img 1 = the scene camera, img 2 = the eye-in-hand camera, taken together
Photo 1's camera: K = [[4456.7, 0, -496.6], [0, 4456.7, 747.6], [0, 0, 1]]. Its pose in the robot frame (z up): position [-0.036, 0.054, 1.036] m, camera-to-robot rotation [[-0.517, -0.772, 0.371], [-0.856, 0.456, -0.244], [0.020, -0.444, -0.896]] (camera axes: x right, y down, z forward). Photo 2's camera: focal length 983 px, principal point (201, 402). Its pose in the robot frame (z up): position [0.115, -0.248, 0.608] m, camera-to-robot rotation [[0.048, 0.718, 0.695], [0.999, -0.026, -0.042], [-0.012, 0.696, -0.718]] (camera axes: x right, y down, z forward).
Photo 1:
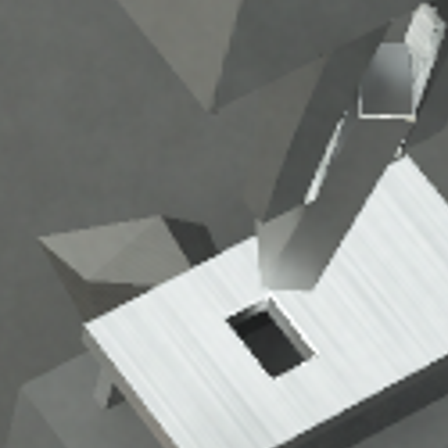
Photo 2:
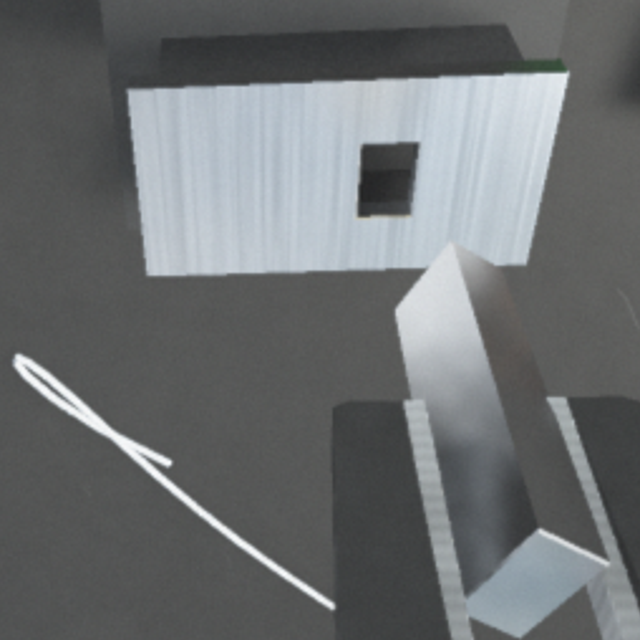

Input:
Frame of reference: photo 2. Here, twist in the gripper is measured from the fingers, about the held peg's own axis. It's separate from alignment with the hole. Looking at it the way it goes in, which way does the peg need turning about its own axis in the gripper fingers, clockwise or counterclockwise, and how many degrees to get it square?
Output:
31° counterclockwise
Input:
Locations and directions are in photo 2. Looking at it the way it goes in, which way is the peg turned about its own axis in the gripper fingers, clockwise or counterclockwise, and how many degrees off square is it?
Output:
31° clockwise
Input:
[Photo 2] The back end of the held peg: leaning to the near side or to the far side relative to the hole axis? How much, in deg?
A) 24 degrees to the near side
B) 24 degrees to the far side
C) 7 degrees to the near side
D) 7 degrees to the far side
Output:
C
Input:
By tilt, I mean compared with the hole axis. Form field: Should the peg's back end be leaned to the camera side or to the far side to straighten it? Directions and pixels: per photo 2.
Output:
The back end should be leaned 7° to the far side.
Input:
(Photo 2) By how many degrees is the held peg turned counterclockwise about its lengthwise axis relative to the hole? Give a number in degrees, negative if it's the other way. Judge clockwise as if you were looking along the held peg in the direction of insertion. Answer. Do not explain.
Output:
-31
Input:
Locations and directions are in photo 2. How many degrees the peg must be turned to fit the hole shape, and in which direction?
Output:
31° counterclockwise
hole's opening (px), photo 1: (271, 336)
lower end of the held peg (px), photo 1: (283, 254)
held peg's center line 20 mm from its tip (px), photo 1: (323, 185)
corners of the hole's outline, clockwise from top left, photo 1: (224, 317), (270, 293), (318, 354), (272, 378)
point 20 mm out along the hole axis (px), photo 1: (296, 261)
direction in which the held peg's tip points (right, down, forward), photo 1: [-0.11, 0.37, 0.92]
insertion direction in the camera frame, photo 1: [-0.02, 0.44, 0.90]
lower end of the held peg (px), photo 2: (447, 288)
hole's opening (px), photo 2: (387, 181)
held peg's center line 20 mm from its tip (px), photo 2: (473, 385)
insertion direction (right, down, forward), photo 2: [0.01, -0.70, 0.72]
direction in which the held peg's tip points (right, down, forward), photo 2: [0.06, -0.61, 0.79]
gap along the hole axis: 26.0 mm
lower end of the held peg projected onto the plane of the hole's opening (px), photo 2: (416, 175)
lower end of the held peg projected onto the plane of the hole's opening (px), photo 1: (251, 352)
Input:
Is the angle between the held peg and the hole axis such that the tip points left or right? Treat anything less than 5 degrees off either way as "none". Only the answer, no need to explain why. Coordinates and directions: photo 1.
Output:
left
